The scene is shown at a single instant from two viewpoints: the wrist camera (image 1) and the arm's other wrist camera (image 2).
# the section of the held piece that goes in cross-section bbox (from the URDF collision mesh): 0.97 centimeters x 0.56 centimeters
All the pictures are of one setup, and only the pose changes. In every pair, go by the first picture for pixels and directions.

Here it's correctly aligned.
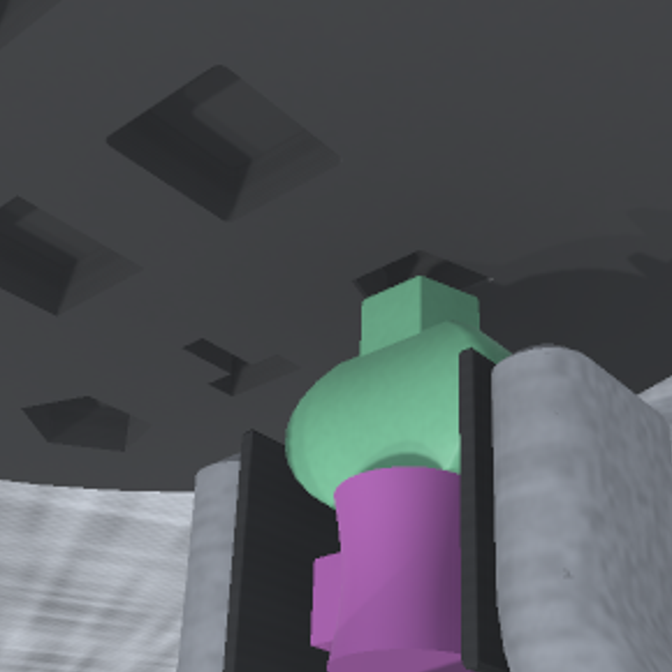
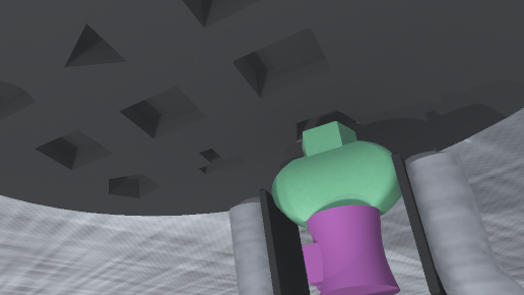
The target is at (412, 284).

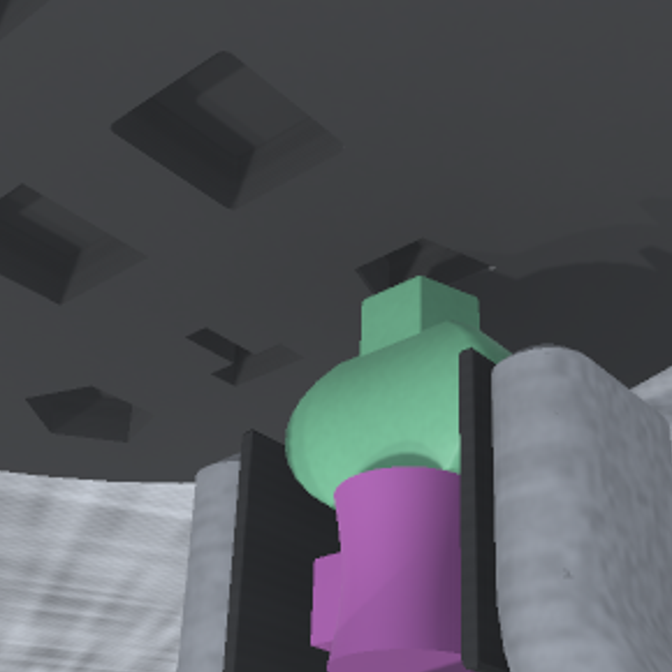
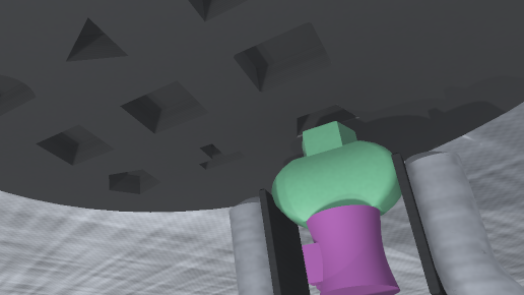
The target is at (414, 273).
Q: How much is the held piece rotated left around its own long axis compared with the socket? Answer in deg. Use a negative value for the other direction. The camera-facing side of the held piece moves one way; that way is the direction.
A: 0

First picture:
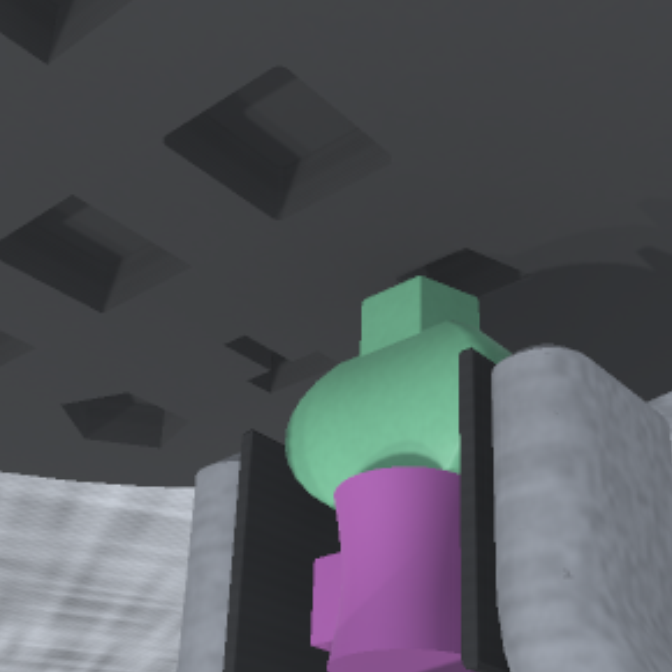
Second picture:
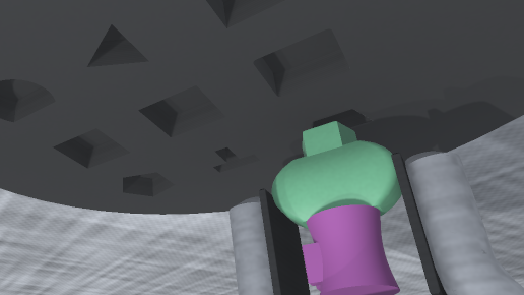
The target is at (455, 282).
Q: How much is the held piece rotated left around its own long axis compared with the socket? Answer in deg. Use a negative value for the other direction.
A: 0

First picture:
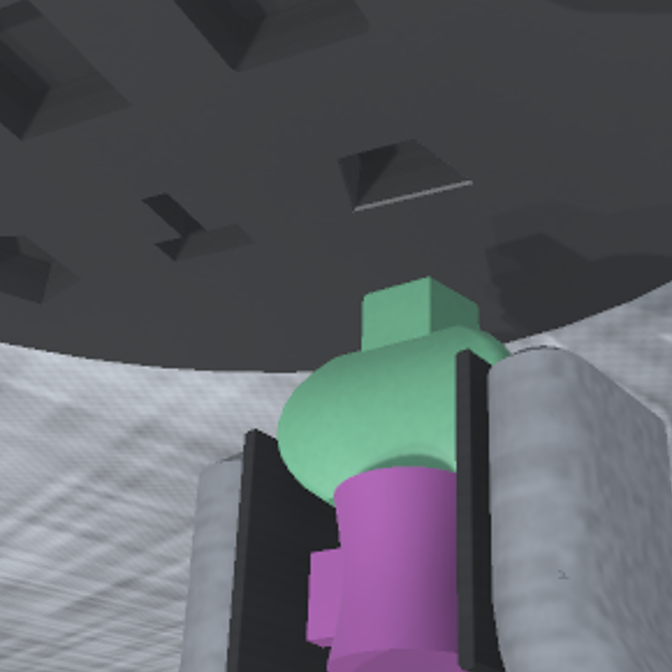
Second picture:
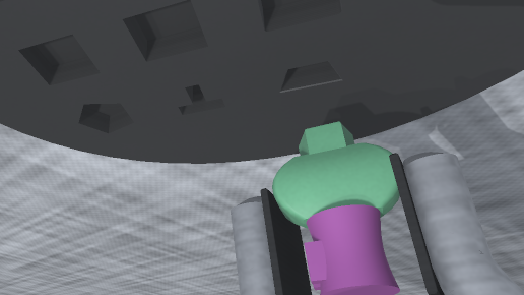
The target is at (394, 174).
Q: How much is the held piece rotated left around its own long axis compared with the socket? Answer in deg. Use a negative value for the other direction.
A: 2

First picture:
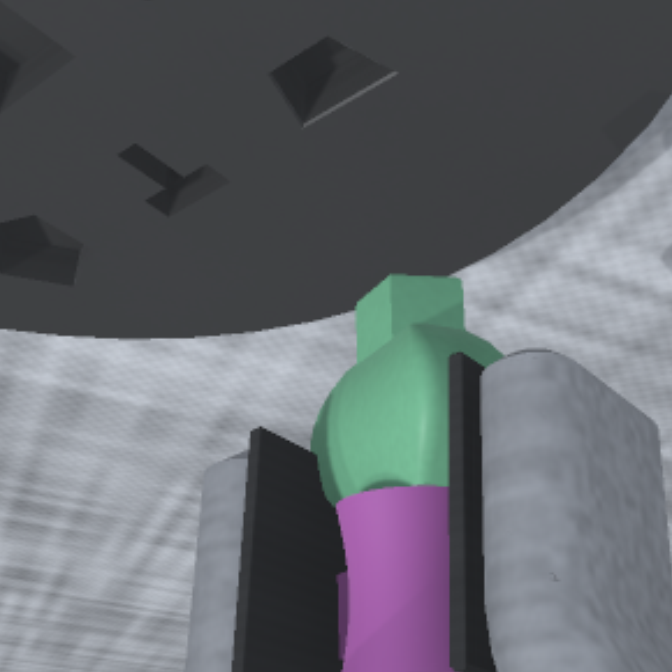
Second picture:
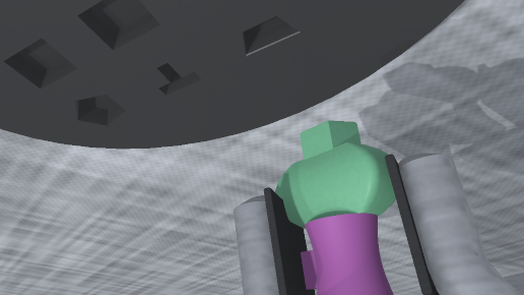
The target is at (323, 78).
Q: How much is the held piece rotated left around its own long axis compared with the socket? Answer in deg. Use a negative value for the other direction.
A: 23
